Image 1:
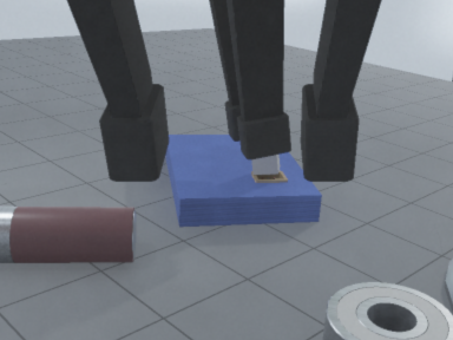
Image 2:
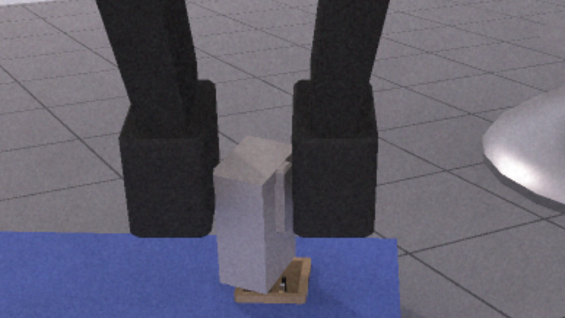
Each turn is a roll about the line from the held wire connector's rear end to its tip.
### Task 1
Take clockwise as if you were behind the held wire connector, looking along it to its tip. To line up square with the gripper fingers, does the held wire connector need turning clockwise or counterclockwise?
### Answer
Counterclockwise

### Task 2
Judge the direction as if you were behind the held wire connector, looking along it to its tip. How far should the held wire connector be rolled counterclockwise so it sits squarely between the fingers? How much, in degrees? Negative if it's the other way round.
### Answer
23

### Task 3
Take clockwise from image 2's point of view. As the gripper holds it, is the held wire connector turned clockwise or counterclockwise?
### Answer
Clockwise

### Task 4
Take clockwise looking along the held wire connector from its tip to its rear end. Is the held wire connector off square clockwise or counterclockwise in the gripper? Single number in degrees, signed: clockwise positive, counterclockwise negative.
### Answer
-23

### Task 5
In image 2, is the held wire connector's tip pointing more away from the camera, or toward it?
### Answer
Away

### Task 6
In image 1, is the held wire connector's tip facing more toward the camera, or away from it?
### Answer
Away
